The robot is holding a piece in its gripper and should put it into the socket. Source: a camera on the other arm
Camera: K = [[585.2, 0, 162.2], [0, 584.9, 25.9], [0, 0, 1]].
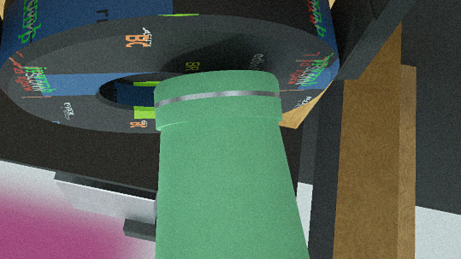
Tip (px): [215, 82]
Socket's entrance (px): [157, 93]
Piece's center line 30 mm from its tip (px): [227, 215]
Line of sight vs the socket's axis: 72.2°
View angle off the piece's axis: 80.3°
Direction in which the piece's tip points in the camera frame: [-0.06, -0.96, 0.27]
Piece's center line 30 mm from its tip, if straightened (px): [225, 214]
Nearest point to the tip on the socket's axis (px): [157, 102]
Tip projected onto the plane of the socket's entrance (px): [214, 72]
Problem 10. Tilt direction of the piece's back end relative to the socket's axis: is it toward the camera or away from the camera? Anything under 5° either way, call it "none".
Away
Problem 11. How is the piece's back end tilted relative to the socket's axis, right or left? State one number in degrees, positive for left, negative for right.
-1.0
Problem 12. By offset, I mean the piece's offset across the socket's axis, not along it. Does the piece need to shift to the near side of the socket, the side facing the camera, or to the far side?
far
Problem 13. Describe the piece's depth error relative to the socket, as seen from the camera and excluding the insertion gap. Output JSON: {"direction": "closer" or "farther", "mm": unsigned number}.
{"direction": "closer", "mm": 13.7}
